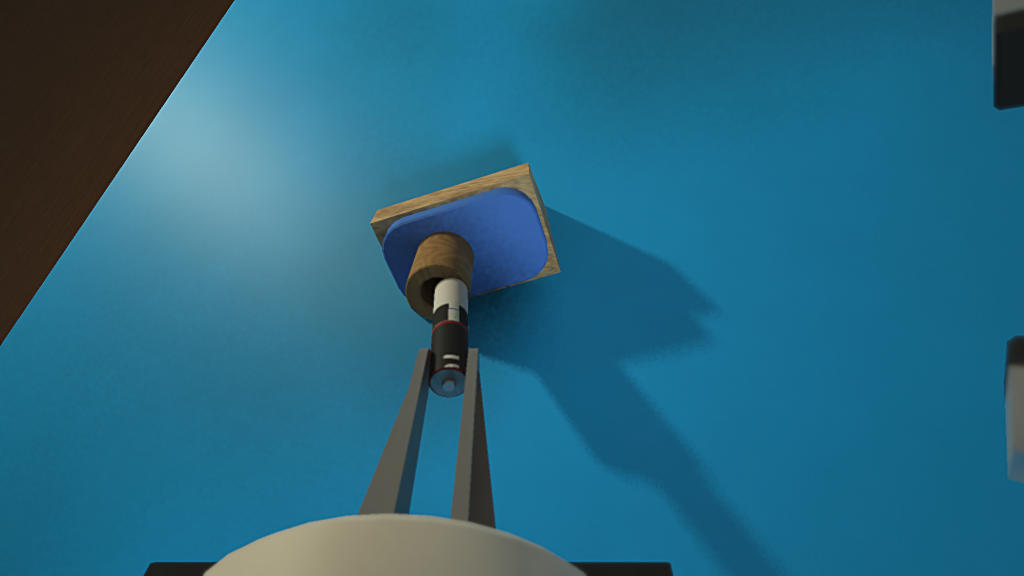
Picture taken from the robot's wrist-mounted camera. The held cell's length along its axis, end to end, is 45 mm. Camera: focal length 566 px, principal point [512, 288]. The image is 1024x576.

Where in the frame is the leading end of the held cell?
[451, 291]
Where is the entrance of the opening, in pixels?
[437, 293]
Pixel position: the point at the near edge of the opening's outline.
[440, 279]
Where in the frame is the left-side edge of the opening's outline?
[420, 290]
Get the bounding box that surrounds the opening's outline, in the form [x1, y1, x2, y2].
[419, 278, 454, 308]
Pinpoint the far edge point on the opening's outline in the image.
[434, 308]
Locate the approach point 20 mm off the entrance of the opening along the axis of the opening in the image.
[429, 328]
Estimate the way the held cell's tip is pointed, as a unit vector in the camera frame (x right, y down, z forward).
[-0.08, -0.53, 0.84]
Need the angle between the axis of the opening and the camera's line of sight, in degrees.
31.2°
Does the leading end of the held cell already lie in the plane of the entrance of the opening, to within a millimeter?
yes
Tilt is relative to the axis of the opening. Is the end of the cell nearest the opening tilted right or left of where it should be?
left
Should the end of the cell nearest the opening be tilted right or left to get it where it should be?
right
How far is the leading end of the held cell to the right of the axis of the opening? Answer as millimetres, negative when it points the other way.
4.2
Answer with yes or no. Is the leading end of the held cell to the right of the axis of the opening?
yes
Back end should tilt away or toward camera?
toward
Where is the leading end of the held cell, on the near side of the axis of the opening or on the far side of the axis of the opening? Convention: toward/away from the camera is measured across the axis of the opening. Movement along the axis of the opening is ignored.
near side
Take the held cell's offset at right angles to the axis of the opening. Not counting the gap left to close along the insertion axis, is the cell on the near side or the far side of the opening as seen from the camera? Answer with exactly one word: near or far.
near
